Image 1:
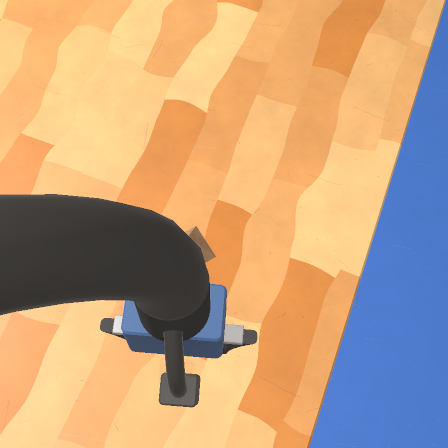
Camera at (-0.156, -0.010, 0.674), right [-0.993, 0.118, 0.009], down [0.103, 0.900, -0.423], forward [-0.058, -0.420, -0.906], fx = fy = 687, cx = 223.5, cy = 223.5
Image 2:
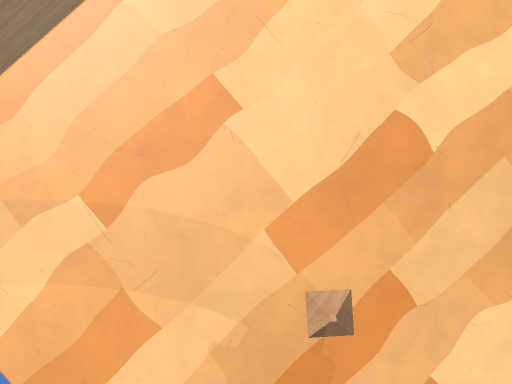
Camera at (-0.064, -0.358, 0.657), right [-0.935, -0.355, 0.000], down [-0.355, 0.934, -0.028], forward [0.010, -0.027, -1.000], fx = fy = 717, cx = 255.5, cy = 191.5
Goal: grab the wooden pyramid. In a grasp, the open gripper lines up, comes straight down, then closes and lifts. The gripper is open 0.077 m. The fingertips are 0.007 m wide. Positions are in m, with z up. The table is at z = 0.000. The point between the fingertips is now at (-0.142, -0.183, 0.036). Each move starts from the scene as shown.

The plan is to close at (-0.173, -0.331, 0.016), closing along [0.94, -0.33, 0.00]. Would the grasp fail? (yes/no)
yes

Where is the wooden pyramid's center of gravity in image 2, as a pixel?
(330, 314)

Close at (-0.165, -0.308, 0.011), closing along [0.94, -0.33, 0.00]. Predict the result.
It slips out of the fingers as they lift.
